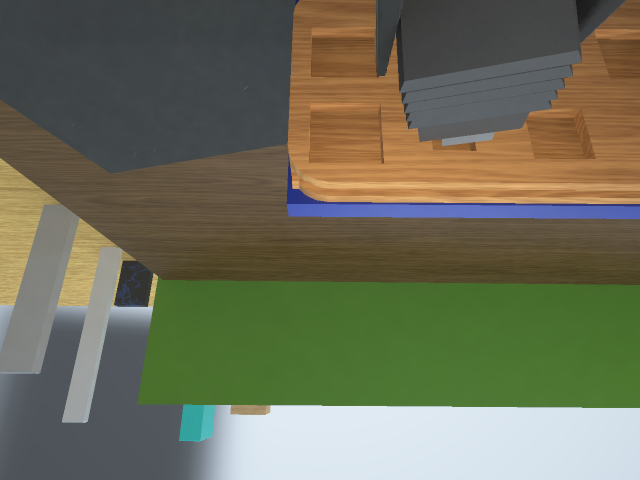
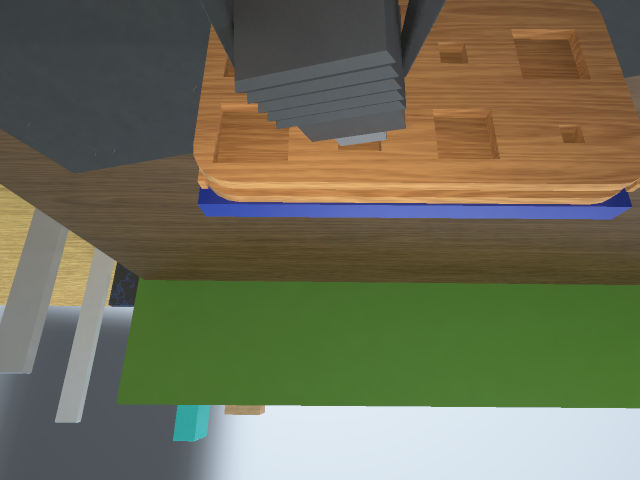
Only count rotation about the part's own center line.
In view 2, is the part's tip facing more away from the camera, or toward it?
away
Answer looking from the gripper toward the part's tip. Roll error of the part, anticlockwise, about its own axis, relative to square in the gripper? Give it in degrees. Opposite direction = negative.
2
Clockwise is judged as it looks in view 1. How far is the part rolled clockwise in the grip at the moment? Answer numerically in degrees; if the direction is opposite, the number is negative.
-2
